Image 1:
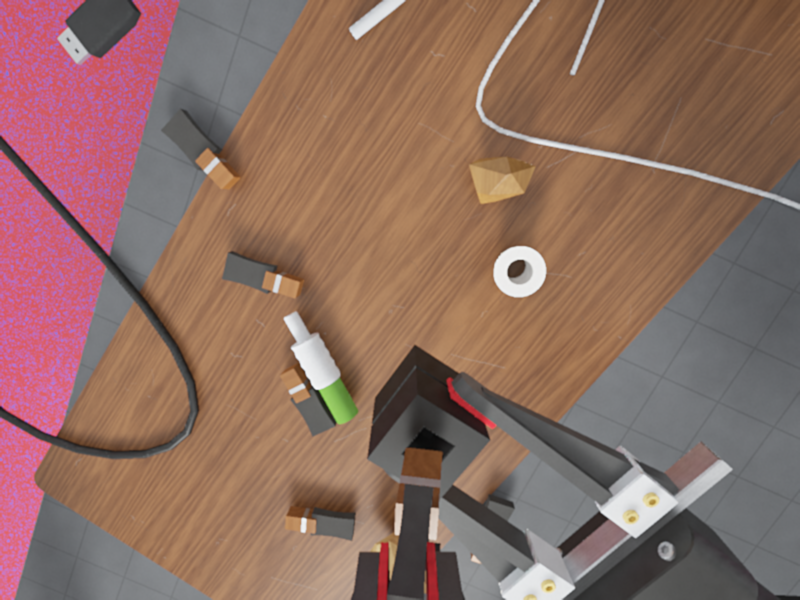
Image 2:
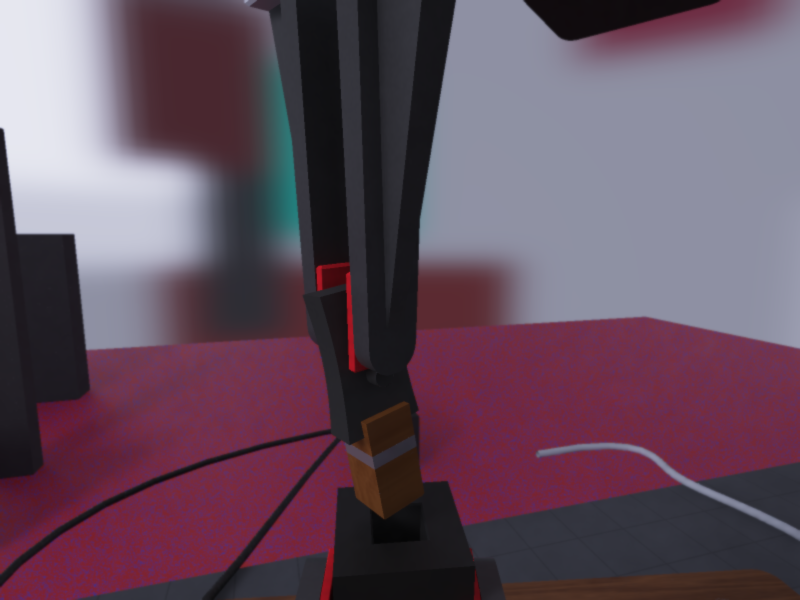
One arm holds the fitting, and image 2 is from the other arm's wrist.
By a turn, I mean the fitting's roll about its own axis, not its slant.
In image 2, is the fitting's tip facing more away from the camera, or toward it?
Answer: Away
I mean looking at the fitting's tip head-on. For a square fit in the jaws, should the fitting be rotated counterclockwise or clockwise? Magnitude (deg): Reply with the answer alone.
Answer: 2° clockwise
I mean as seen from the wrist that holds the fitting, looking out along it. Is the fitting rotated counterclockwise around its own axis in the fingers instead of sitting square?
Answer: No
